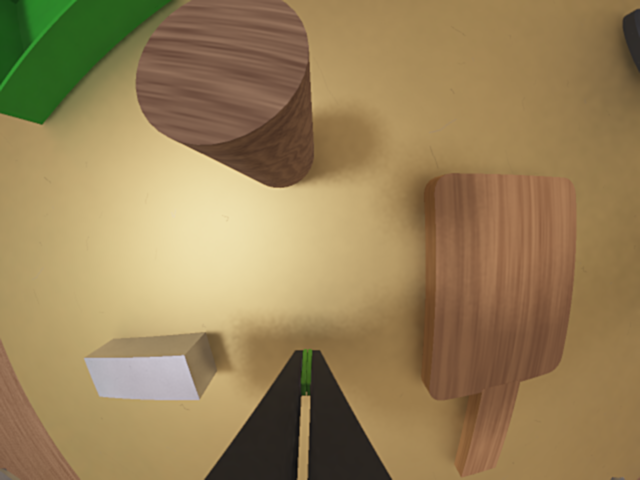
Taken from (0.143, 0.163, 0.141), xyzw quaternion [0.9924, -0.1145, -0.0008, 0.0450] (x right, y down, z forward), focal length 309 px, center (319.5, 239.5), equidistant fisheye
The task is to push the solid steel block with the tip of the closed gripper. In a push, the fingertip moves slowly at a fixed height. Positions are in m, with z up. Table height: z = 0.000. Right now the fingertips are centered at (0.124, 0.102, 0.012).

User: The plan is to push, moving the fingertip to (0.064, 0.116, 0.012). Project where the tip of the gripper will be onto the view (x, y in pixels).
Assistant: (182, 348)

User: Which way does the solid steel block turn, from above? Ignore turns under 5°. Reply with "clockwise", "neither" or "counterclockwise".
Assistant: counterclockwise
